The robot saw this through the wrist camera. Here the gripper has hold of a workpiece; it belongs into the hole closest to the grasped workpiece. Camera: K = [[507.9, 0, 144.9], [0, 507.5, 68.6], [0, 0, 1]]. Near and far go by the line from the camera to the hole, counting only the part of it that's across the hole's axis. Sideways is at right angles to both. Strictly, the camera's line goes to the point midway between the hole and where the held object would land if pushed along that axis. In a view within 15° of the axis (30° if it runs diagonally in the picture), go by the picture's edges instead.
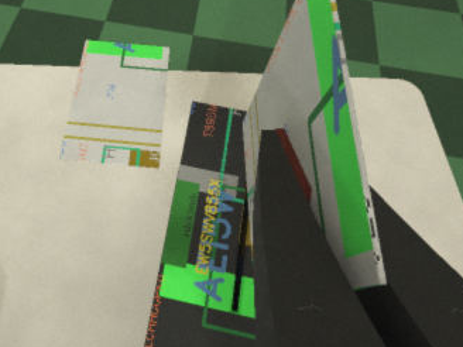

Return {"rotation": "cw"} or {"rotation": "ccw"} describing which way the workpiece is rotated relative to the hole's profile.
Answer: {"rotation": "ccw"}
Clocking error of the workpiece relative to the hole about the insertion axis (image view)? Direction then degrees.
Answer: CCW 11 deg
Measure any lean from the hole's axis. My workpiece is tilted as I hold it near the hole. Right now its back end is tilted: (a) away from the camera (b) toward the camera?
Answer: b
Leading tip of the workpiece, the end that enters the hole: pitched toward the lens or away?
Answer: Away
